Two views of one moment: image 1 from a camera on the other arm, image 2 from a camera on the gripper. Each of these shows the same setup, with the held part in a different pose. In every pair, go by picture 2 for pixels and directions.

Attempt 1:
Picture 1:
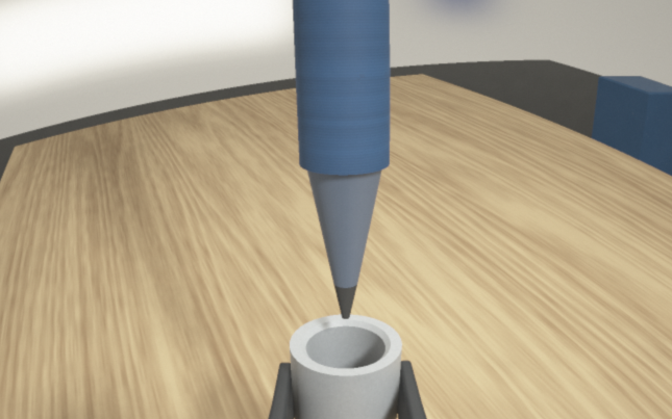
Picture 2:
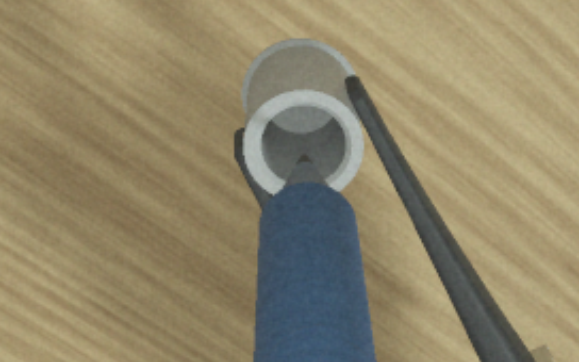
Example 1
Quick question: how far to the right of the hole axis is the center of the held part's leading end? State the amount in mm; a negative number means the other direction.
0.0
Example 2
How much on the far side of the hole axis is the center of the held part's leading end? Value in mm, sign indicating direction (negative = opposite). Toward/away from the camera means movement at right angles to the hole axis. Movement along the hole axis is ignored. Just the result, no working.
0.0
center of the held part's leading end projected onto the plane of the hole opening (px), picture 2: (303, 147)
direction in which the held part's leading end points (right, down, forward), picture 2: [0.04, -0.53, 0.85]

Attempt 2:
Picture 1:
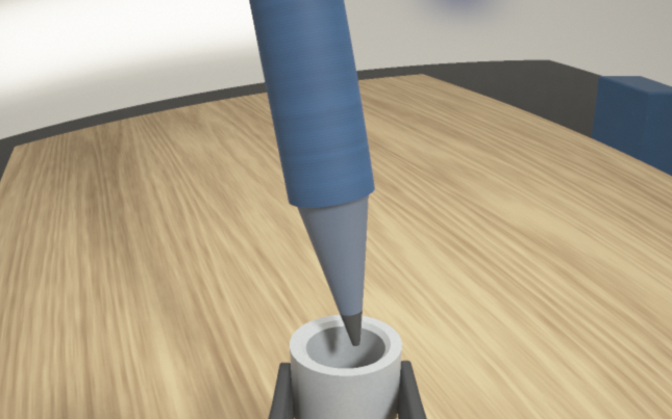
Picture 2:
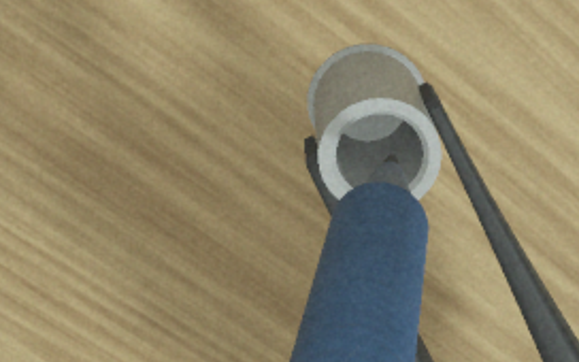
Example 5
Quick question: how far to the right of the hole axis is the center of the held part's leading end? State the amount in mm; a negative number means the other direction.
2.7
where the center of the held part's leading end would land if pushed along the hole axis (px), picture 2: (392, 157)
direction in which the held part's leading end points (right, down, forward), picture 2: [0.20, -0.53, 0.83]

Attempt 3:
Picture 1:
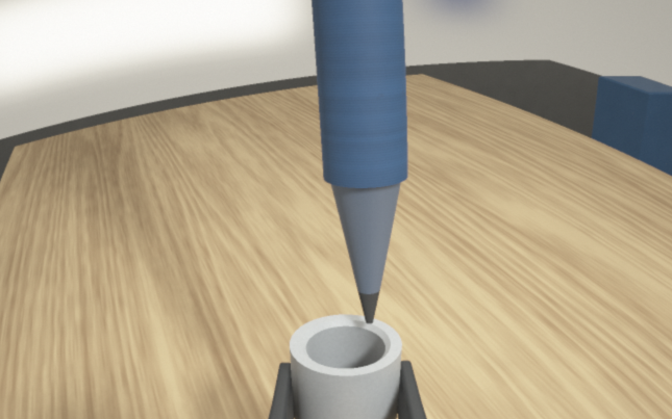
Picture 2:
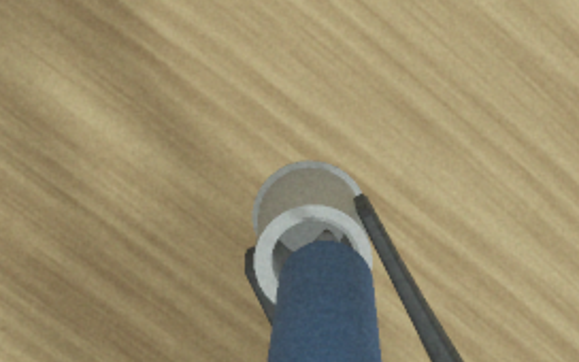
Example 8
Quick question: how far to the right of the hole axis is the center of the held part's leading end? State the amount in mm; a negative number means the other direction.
3.7
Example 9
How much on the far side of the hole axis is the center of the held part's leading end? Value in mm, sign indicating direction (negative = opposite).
-7.4
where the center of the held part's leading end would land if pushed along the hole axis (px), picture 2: (326, 230)
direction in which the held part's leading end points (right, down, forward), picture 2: [0.09, -0.40, 0.91]

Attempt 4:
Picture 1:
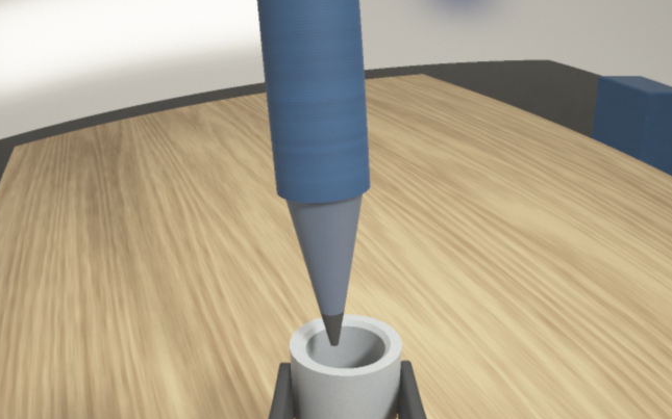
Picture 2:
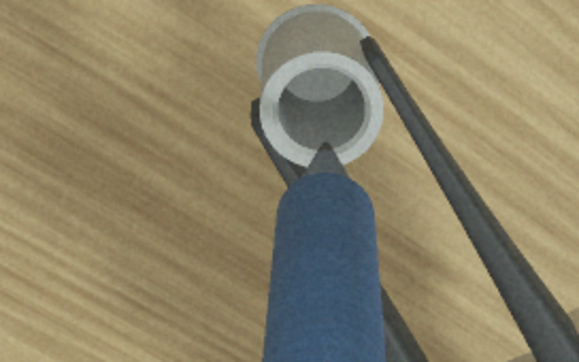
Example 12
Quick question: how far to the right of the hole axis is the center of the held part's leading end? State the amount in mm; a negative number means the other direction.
0.1
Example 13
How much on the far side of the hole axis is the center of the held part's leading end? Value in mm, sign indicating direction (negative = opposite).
6.9
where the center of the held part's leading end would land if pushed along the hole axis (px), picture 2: (325, 140)
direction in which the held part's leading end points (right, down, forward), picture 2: [0.08, -0.55, 0.83]

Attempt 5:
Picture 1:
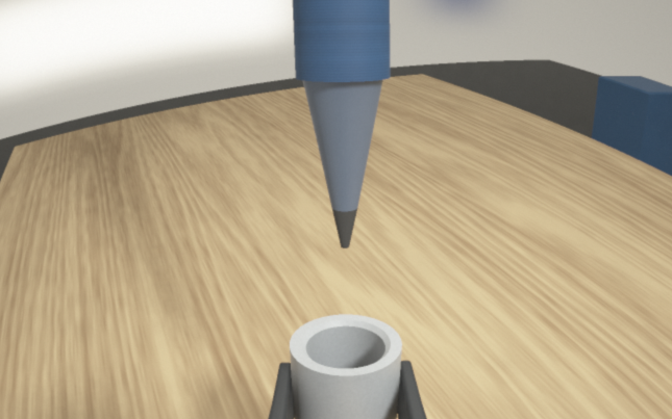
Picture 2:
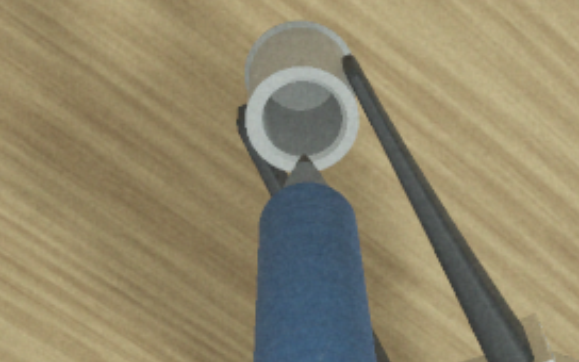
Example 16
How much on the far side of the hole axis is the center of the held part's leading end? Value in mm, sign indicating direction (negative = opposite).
0.2
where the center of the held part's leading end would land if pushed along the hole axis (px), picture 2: (302, 121)
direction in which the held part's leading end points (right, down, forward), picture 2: [0.04, -0.53, 0.85]

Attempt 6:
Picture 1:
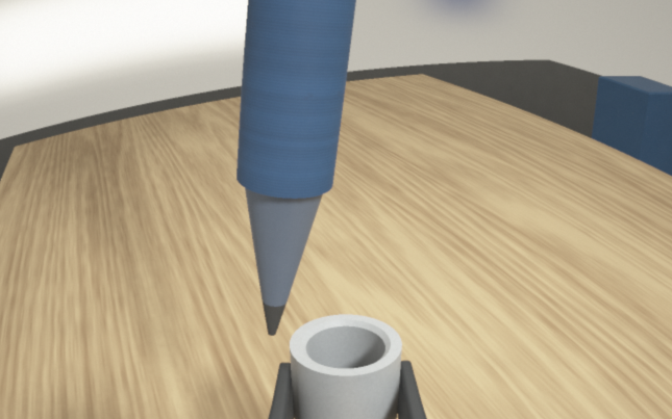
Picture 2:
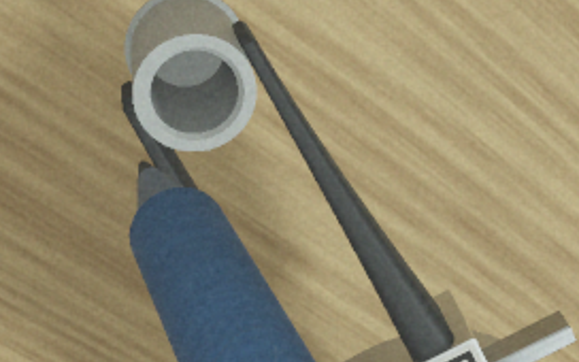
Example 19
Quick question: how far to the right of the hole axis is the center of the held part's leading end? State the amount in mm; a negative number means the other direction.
-13.3
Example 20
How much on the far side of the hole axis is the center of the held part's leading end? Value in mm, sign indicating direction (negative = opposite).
12.5
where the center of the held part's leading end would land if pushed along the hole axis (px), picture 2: (142, 153)
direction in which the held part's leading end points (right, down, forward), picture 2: [-0.24, -0.51, 0.83]
